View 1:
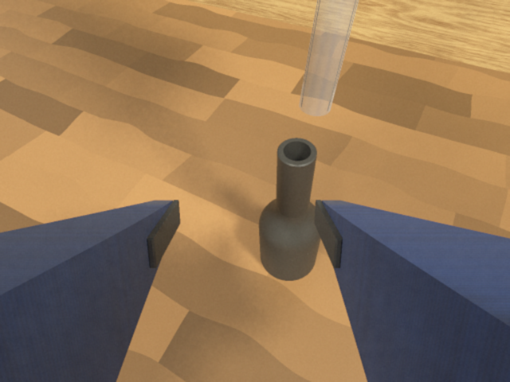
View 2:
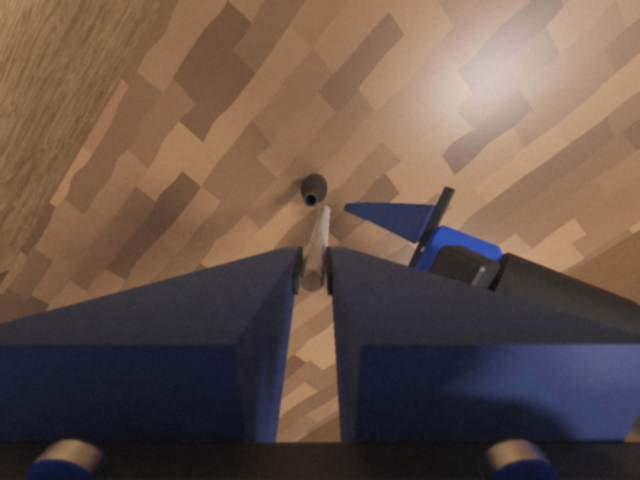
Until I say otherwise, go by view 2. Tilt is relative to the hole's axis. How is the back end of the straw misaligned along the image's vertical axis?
Tilted up
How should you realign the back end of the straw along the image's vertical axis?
Tilt it down
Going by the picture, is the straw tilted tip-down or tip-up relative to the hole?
tip-down
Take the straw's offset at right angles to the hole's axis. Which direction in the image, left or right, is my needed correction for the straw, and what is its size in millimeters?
Left, 12.7 mm
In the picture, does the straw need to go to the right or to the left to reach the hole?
It needs to go to the left.
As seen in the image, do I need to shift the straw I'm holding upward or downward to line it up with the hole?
upward
